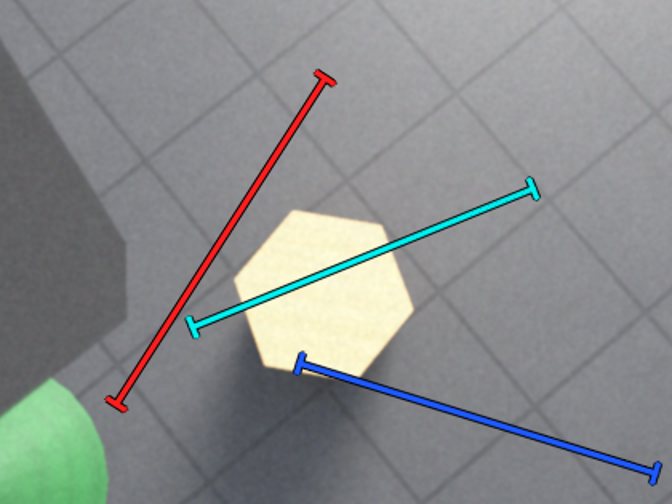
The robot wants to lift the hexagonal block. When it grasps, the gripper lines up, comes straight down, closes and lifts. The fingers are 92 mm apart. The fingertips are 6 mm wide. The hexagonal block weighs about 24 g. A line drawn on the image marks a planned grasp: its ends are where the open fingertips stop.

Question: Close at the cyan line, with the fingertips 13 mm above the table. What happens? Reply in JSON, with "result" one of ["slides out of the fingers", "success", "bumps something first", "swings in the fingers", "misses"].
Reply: {"result": "success"}
